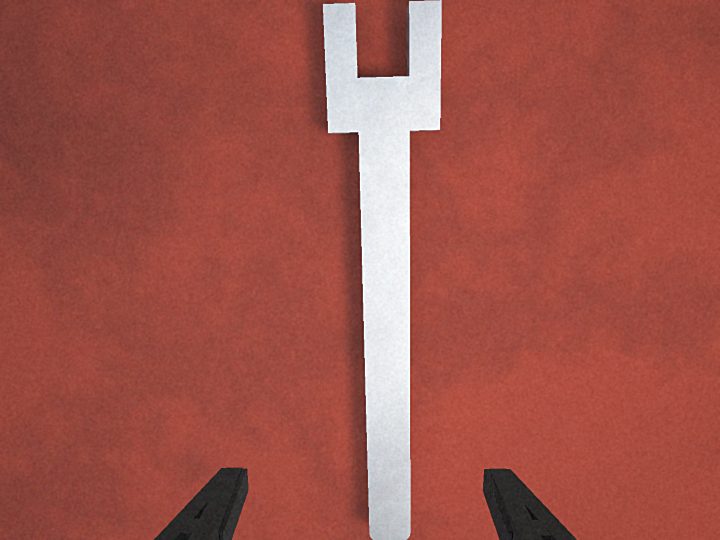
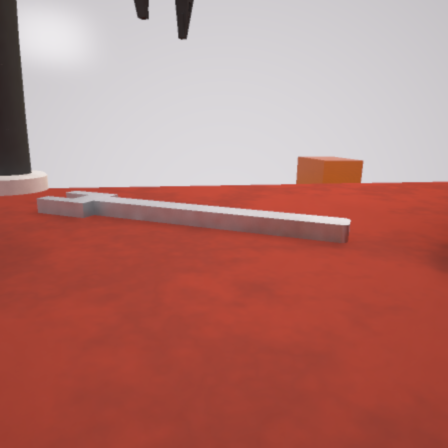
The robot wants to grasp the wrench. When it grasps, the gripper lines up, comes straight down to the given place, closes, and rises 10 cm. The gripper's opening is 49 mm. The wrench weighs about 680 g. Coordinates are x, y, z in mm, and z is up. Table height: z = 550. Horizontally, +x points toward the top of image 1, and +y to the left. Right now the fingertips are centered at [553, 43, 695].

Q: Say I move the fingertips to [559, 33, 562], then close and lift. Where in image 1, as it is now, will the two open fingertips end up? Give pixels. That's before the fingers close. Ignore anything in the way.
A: [333, 282] and [437, 282]

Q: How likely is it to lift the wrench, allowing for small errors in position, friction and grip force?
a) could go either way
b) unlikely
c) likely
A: a

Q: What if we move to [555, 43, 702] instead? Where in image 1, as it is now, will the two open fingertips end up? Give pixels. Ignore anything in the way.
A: [239, 495] and [492, 496]
